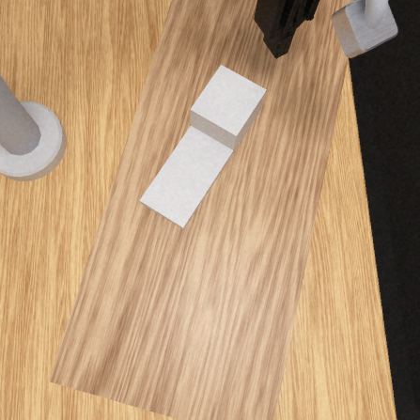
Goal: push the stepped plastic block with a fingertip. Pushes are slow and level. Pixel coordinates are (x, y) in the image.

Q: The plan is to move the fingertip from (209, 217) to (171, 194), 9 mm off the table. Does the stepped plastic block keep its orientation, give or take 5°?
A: No.
